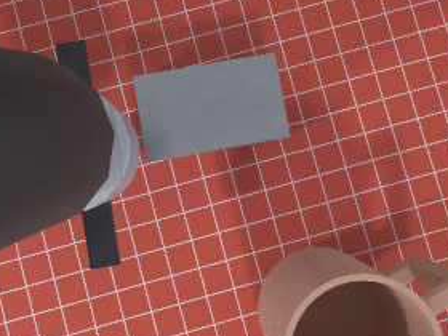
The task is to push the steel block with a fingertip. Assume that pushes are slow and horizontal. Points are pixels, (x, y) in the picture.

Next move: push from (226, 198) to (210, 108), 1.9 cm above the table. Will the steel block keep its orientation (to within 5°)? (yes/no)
yes

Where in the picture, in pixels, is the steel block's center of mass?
(210, 109)
